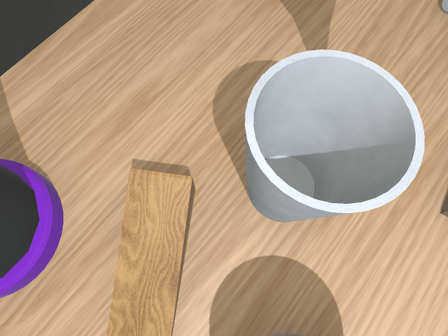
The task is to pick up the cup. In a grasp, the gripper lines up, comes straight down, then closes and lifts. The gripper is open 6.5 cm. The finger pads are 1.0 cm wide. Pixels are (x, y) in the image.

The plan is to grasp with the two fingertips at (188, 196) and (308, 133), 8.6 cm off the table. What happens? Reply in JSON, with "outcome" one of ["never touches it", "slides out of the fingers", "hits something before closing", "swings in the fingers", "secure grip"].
{"outcome": "secure grip"}
